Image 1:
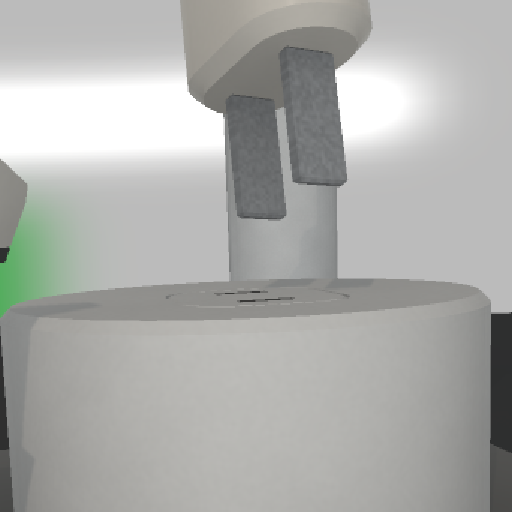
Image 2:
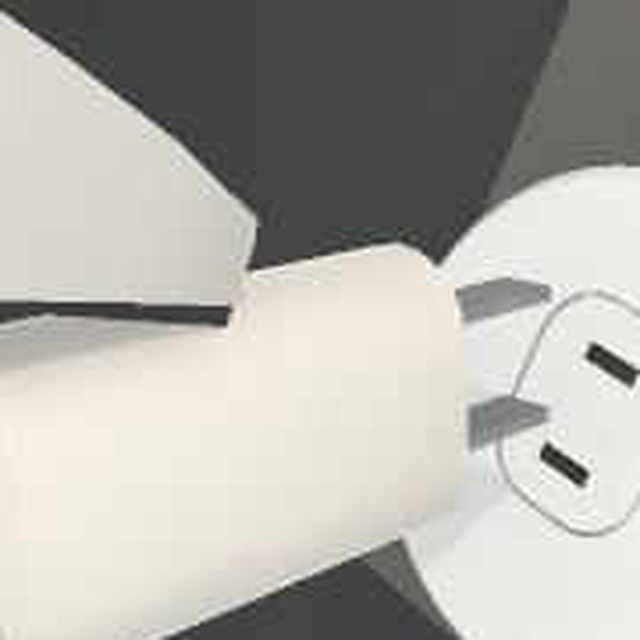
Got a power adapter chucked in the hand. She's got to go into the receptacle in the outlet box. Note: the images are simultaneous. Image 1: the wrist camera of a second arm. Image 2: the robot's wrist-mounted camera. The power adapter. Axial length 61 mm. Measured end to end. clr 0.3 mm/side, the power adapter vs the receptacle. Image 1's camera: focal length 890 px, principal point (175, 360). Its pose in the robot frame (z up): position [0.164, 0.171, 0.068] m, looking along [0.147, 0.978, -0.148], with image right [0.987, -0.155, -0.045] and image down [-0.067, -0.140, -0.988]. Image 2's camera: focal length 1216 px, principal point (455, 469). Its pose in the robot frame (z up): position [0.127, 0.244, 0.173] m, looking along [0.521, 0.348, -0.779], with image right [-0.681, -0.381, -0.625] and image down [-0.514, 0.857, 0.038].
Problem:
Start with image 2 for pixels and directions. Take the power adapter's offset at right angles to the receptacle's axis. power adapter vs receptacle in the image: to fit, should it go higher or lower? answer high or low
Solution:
low
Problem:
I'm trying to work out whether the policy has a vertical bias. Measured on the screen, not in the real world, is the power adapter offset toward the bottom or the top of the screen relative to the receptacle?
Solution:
Top
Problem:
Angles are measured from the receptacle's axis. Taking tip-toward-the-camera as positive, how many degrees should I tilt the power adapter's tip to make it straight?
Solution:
-7.5 degrees
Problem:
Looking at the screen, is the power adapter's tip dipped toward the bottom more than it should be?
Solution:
No
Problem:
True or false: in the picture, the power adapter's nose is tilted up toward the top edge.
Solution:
True
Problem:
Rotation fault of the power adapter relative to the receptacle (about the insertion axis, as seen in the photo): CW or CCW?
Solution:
CCW
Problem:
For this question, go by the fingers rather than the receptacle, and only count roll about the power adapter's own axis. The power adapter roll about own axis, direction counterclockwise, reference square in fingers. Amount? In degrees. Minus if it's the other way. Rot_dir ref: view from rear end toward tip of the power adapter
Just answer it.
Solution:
+17.2
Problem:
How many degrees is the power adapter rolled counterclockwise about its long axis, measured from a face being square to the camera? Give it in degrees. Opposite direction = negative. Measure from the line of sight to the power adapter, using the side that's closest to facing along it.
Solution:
-23.6
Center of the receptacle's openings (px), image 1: (252, 296)
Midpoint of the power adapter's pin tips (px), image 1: (289, 202)
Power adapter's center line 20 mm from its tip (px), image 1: (272, 40)
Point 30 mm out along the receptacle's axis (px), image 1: (245, 45)
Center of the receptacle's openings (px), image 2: (587, 415)
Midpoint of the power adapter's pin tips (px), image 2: (529, 348)
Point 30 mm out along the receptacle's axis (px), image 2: (409, 416)
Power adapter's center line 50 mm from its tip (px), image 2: (91, 487)
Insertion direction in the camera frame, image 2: [0.63, -0.04, 0.78]
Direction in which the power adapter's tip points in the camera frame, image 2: [0.71, -0.28, 0.65]
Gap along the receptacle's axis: 1.12 cm
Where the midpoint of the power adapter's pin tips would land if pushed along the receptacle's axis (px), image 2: (588, 352)
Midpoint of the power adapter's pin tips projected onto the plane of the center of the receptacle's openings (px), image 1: (292, 298)
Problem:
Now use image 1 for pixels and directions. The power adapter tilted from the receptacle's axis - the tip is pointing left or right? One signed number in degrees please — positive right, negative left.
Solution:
+4.1
